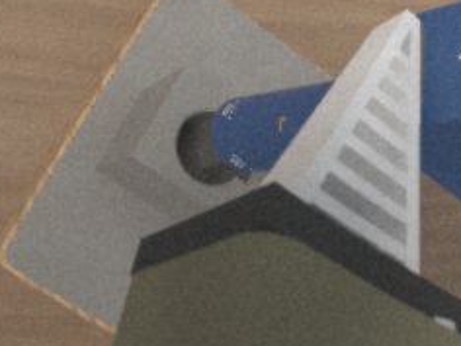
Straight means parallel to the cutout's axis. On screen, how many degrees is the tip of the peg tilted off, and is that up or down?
6.7°, up
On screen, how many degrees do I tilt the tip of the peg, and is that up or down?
6.7°, down
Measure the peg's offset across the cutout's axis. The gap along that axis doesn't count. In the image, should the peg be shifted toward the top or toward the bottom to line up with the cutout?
Toward the bottom
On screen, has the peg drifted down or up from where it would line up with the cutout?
Up
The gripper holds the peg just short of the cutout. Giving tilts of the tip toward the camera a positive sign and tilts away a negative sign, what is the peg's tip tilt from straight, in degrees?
+6.1°
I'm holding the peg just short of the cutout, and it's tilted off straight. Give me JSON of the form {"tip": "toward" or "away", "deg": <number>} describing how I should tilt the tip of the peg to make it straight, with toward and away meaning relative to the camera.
{"tip": "away", "deg": 6.1}
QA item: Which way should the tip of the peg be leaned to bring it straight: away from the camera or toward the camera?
The tip should be leaned 6.1° away from the camera.
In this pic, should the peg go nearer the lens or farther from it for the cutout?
Nearer
